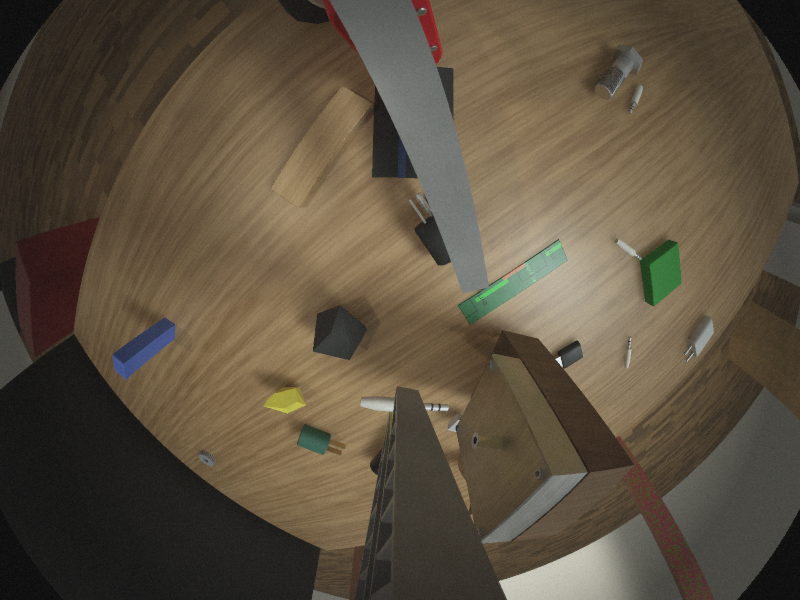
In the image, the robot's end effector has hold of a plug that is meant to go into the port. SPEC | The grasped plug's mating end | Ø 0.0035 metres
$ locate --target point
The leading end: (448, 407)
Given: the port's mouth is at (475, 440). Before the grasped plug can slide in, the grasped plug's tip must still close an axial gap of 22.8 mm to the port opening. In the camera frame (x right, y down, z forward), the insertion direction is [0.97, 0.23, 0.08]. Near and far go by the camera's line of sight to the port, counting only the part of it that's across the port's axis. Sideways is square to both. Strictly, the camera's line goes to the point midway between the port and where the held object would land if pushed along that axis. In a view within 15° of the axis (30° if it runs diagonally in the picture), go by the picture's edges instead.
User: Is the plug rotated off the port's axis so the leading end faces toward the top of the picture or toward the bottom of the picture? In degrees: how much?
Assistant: up, 6.6 degrees

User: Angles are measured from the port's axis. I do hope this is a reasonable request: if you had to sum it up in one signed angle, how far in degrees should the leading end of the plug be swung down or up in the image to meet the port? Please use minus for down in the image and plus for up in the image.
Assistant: -6.6°

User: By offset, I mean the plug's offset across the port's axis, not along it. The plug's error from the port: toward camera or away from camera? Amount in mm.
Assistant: Toward camera, 13.6 mm.

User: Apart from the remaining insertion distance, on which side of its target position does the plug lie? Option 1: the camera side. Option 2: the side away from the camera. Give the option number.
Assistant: 1

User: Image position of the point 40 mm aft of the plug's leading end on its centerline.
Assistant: (361, 401)

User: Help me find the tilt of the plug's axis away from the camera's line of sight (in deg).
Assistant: 70.2 degrees

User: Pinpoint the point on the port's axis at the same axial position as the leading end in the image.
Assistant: (434, 435)

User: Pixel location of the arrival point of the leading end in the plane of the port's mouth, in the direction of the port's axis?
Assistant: (490, 413)
